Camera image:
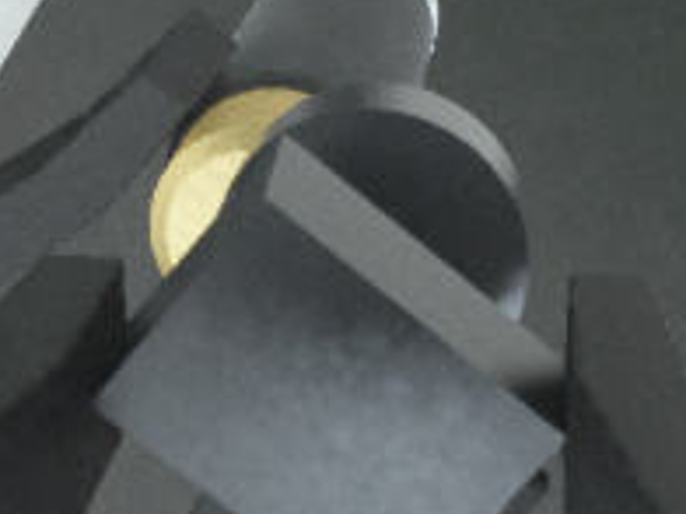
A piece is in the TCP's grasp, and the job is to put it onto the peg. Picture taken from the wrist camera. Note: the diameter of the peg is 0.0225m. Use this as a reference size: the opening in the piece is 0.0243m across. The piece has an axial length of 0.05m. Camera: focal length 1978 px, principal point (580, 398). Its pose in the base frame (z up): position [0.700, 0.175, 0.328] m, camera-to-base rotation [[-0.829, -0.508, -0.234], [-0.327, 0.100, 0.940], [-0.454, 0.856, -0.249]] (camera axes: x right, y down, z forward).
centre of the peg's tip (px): (258, 238)
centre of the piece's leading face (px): (379, 229)
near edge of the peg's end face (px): (285, 155)
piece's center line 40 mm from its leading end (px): (342, 373)
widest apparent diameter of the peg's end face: 187 px
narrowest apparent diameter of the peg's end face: 171 px
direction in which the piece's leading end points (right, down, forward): [-0.02, -0.35, 0.93]
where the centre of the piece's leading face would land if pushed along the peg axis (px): (387, 197)
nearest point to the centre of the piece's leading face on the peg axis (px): (245, 272)

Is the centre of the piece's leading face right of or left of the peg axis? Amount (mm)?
right, 10.8 mm

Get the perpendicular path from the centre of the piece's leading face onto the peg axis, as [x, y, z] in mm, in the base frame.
[8.4, 6.0, 9.0]

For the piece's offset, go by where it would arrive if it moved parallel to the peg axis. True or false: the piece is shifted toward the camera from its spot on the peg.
True

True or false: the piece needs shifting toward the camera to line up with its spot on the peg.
False

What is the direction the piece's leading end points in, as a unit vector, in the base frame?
[-0.02, 0.85, -0.53]

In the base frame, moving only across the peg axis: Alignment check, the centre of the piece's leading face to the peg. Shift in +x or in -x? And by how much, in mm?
+x, 8.4 mm
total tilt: 2°
